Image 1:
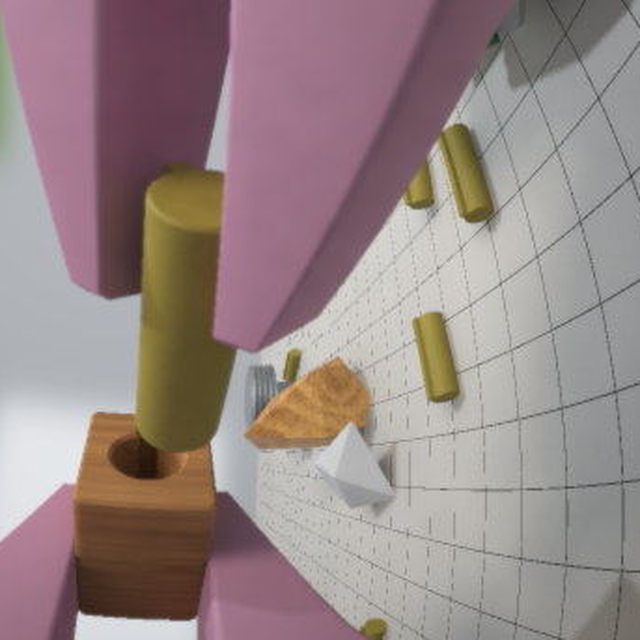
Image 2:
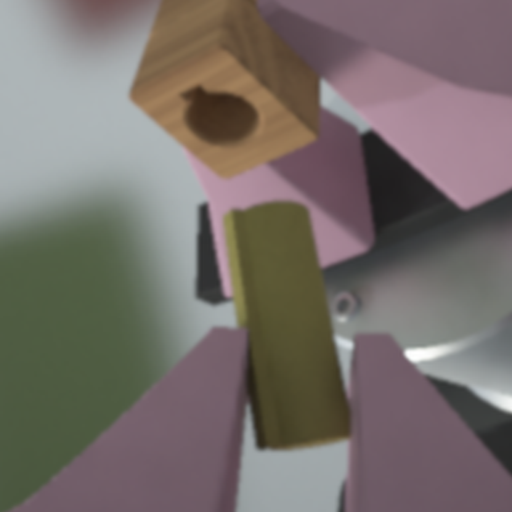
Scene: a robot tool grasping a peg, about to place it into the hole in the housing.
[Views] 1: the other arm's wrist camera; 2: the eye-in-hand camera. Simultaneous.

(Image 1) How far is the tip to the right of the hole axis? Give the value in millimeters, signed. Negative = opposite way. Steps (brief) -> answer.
Tip at (177, 419), hole at (147, 454)
Gap along the axis ≈ 10.2 mm
Pushed straight in, it lands at (170, 494)
Its miss has a component of 25.7 px to the right
Scale that way ≈ 9.37 px/mm
Offset = 25.7 / 9.37 = 2.7 mm
Answer: 2.7
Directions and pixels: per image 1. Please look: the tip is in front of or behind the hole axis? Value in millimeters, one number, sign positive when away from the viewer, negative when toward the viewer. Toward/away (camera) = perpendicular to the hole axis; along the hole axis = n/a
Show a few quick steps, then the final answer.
Image 1: tip at (177, 419), hole at (147, 454)
Image 2: tip at (271, 214), hole at (223, 120)
Let g be the gap along the axis, d the offset away from image 1's camera, and s the offset to the right in image 1
s ≈ 2.7 mm
In image 1 it looks 3.5 mm out along the axis: 0.77 g + 0.64 d - 0.02 s = 3.5
In image 2 it looks 9.1 mm out along the axis: 0.72 g - 0.48 d - 0.5 s = 9.1
Solving: g = 10.1 mm, d = -6.6 mm
Answer: -6.6
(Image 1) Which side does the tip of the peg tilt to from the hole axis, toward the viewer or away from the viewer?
Away
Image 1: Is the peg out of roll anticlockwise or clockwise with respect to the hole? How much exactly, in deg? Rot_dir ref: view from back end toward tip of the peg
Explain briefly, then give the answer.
Across its tip, its midline runs from (137, 430) to (214, 408)
Matched to the hole, that would run from (135, 417) to (218, 420)
So it's rolled about 23° anticlockwise
Answer: 23° anticlockwise
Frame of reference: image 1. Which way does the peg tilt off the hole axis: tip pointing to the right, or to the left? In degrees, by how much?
1° left
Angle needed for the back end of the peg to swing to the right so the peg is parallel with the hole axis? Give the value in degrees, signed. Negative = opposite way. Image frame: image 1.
-1
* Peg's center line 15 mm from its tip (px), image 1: (193, 306)
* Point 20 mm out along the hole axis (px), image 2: (195, 267)
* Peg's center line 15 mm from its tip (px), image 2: (295, 350)
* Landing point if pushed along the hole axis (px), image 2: (278, 145)
